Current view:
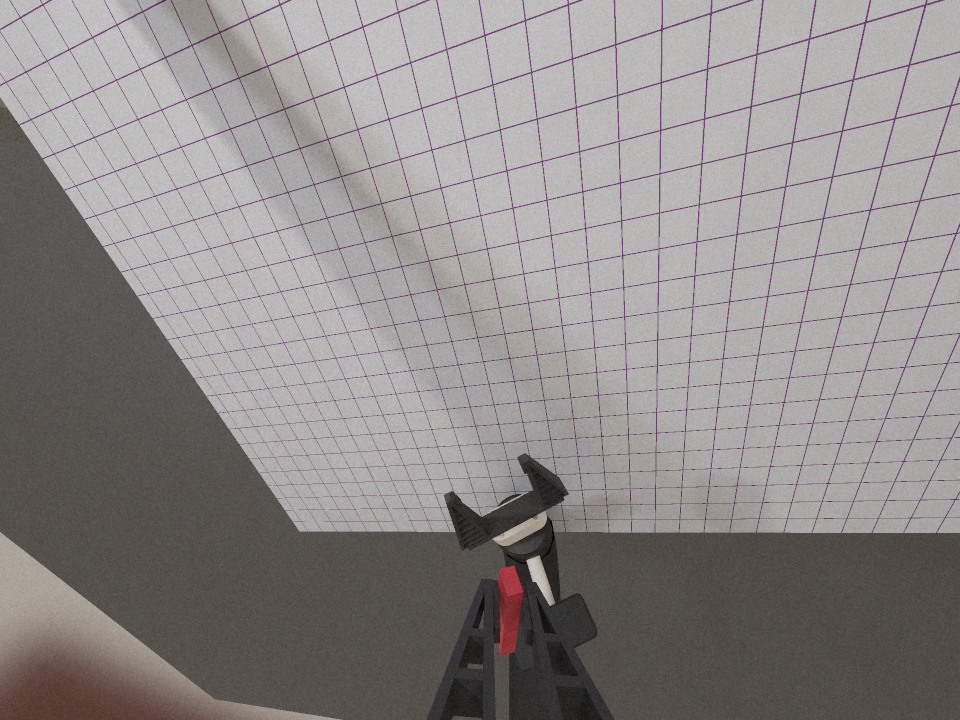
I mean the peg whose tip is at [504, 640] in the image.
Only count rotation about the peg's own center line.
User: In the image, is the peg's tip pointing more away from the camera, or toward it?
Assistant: away
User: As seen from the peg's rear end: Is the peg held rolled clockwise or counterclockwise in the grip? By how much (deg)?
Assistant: counterclockwise, 17°
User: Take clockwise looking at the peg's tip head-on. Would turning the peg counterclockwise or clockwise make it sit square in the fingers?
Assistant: counterclockwise
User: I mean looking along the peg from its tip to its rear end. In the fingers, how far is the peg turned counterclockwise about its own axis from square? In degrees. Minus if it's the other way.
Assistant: -17
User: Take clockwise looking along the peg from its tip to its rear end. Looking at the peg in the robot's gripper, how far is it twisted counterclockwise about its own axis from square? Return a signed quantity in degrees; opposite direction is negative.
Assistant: -17
